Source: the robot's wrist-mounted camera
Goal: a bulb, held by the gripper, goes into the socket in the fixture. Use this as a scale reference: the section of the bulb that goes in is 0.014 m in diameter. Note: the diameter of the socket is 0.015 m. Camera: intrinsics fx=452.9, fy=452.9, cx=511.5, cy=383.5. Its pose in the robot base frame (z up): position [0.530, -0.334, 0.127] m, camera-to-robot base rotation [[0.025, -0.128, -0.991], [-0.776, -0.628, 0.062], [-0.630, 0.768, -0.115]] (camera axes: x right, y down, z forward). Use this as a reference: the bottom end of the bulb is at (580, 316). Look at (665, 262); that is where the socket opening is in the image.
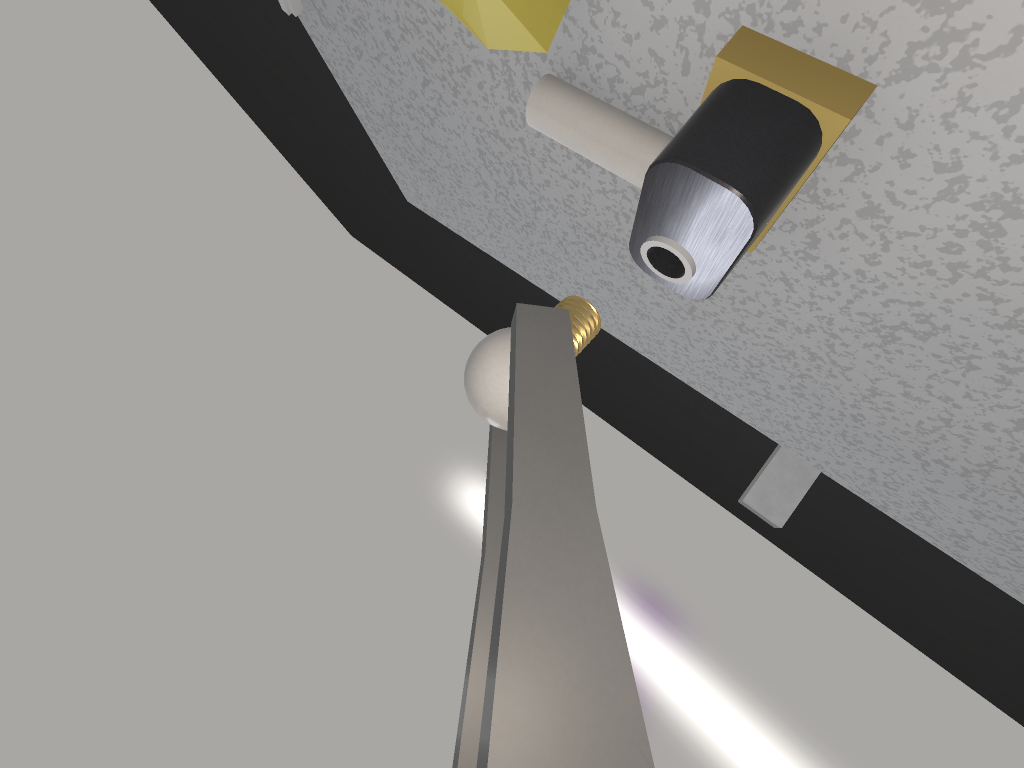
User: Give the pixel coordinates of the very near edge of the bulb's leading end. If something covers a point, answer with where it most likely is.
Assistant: (591, 302)
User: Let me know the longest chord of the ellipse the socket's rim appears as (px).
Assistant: 44
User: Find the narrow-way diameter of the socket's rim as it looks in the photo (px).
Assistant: 23
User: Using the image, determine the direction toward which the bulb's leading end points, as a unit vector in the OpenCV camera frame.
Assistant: [0.61, -0.59, 0.52]
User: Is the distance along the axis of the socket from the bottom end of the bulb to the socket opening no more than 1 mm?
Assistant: No
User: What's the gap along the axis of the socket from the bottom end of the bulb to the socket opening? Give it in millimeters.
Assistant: 41.2 mm
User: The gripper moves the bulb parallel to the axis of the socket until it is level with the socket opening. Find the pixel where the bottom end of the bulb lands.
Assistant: (667, 209)
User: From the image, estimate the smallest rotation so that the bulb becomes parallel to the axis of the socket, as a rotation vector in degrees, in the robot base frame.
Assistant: [4, -25, 0]
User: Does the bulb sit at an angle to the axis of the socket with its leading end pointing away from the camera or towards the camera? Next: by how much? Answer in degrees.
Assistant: 25 deg away
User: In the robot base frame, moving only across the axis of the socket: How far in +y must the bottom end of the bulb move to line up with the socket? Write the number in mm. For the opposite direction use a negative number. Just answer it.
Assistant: -10.0
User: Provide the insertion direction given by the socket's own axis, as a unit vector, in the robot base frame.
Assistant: [0.00, 0.00, -1.00]
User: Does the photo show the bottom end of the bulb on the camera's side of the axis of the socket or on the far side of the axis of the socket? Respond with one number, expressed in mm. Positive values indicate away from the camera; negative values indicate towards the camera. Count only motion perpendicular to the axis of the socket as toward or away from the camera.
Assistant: -23.7
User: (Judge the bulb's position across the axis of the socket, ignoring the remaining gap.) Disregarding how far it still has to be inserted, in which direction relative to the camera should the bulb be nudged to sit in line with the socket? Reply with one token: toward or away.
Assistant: away
